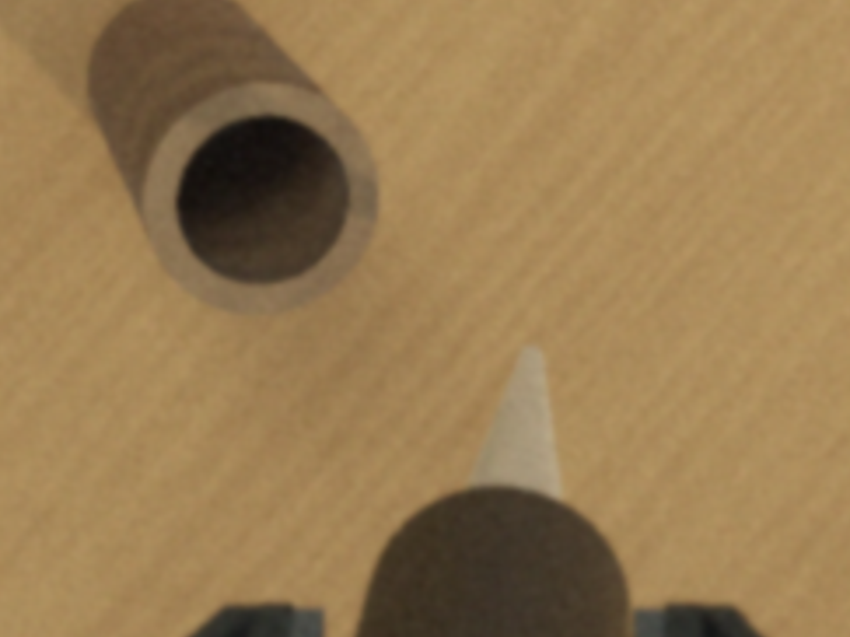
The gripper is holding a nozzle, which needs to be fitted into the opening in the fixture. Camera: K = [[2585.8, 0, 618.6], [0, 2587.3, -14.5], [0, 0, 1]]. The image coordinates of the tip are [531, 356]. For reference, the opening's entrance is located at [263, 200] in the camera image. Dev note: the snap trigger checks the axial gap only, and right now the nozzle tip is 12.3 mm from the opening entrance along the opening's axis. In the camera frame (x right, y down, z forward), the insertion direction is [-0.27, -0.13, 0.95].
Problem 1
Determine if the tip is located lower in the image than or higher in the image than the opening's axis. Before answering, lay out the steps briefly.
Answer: Tip at [531, 356], opening at [263, 200]
Gap along the axis ≈ 12.3 mm
Pushed straight in, it lands at [491, 312]
Its miss has a component of 127.4 px down in the image
Scale that way ≈ 13.19 px/mm
Offset = 127.4 / 13.19 = 9.7 mm
Answer: Lower
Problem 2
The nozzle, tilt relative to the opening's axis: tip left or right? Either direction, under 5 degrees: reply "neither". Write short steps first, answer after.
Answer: Tip at [531, 356]
50 mm back along its center line: [498, 613]
If it were straight, that would be at [762, 614]
The difference has a component of 255.3 px left
At about 18.63 px/mm, that's 255.3 / 18.63 = 13.7 mm
Its tail end leans asin(13.7 / 50) = 16° that way, so its tip points right
Answer: Right
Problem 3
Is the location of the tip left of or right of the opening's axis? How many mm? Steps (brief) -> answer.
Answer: Tip at [531, 356], opening at [263, 200]
Gap along the axis ≈ 12.3 mm
Pushed straight in, it lands at [491, 312]
Its miss has a component of 226.7 px right
Scale that way ≈ 13.36 px/mm
Offset = 226.7 / 13.36 = 17.0 mm
Answer: 17.0 mm right
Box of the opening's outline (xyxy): [176, 114, 349, 285]
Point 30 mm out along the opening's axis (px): [332, 302]
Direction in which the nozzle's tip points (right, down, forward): [0.00, -0.12, 0.99]
